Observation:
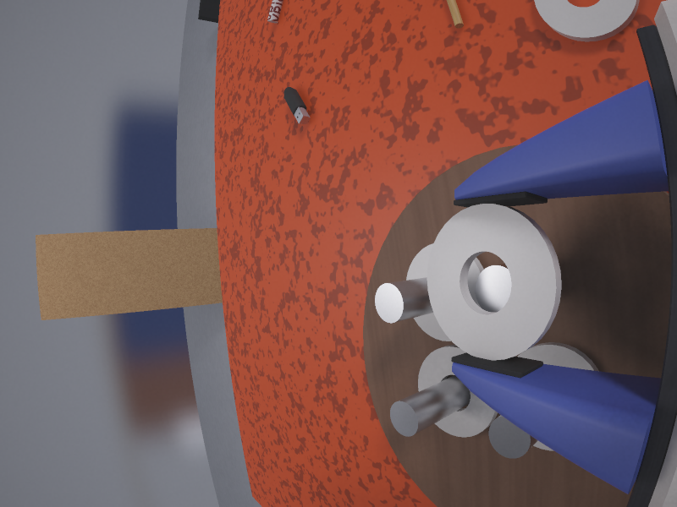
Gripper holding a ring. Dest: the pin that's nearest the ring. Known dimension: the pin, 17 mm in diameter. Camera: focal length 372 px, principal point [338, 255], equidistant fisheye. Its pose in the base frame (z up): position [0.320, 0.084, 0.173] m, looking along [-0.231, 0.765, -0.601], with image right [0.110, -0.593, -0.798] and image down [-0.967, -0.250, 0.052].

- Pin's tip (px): [496, 291]
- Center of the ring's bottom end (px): [491, 281]
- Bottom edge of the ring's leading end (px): [506, 356]
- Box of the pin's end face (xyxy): [475, 265, 519, 316]
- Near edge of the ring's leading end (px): [559, 263]
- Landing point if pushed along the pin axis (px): [496, 280]
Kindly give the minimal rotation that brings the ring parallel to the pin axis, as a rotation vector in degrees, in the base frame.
[3, 0, 0]
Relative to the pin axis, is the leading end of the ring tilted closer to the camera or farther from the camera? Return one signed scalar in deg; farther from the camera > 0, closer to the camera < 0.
-2.8
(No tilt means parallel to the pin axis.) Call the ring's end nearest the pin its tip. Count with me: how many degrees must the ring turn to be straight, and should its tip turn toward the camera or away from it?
2.8 degrees, away from the camera.
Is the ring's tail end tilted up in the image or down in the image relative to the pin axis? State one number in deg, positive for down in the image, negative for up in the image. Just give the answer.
-1.1
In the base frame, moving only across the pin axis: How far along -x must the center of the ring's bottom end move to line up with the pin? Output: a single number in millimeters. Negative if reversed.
3.3
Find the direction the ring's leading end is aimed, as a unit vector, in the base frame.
[0.01, -0.05, -1.00]
